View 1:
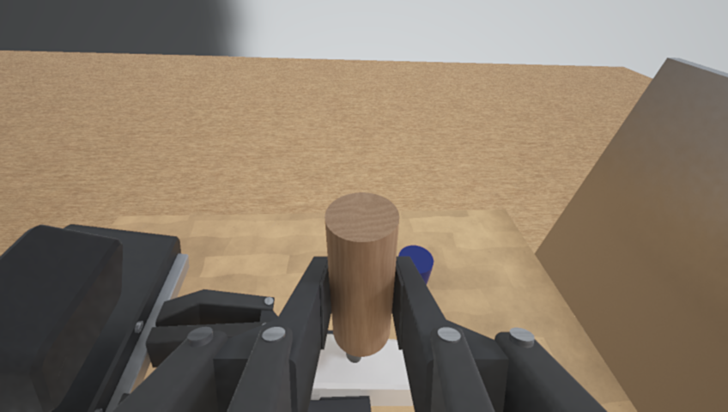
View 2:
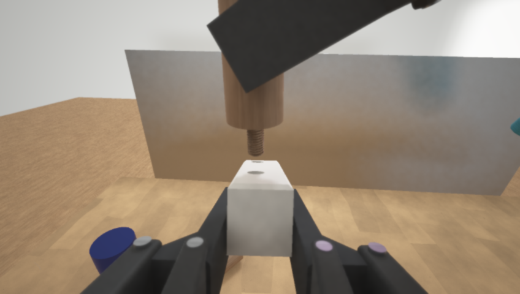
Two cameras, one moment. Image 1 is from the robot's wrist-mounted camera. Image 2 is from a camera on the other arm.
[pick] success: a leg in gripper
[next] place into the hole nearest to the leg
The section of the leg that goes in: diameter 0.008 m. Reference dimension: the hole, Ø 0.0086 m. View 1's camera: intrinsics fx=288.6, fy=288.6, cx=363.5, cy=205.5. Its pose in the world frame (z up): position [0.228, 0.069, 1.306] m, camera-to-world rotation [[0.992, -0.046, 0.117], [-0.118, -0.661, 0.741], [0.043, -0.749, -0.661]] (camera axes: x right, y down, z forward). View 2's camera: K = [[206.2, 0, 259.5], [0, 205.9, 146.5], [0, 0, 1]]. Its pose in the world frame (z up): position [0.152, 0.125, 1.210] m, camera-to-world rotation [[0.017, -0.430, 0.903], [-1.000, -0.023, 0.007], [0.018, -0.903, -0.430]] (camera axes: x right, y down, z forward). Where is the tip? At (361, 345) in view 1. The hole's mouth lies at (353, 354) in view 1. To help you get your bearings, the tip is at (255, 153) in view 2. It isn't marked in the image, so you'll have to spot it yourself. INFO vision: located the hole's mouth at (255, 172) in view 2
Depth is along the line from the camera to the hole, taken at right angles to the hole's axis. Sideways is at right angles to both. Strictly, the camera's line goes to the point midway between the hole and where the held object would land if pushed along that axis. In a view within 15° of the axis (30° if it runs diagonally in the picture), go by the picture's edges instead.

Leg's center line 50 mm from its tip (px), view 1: (361, 282)
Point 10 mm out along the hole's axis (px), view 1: (361, 345)
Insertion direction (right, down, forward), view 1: [-0.41, 0.71, 0.57]
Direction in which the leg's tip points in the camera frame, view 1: [-0.01, 0.77, 0.64]
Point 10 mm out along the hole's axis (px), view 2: (256, 152)
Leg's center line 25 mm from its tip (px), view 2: (254, 101)
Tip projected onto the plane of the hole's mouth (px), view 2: (255, 172)
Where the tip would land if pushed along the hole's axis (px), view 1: (353, 353)

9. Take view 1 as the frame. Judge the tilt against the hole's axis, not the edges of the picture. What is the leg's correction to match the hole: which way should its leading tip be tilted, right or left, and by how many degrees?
Left, 17 degrees

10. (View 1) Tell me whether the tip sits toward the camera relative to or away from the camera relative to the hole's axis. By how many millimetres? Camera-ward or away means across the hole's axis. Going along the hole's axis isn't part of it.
Away, 0.1 mm

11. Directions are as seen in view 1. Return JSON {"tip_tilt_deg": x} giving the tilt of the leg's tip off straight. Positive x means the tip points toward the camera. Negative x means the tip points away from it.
{"tip_tilt_deg": -16}

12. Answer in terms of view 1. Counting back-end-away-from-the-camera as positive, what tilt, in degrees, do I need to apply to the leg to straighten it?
16 degrees
